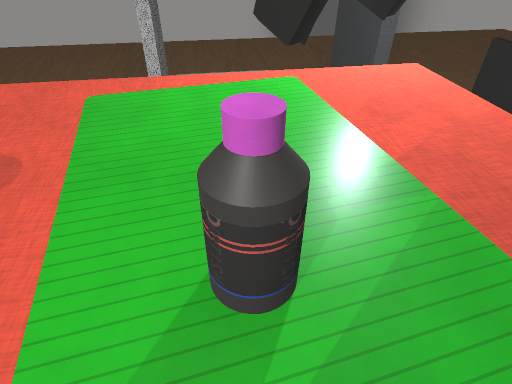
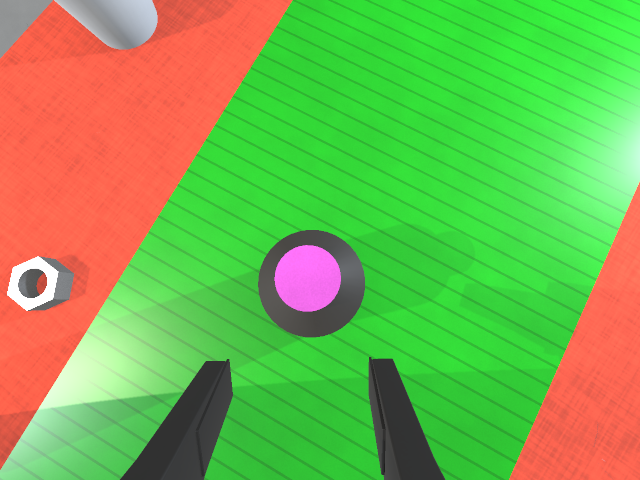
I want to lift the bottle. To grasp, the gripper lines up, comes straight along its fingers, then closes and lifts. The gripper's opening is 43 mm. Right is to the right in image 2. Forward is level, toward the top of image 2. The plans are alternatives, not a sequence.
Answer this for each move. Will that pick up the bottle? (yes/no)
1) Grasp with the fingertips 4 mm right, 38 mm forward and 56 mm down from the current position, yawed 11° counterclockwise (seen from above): yes
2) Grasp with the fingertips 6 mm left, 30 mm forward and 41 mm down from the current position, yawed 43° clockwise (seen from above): yes
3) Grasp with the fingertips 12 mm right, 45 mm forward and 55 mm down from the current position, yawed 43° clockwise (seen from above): yes
